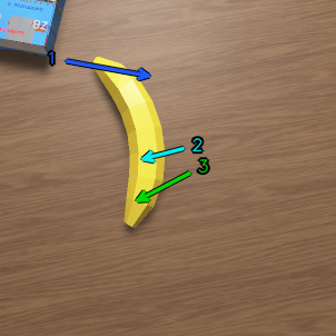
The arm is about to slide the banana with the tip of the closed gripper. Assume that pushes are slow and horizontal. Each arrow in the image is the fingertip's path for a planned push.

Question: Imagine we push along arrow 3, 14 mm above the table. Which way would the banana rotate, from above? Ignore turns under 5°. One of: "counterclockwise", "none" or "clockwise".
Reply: clockwise
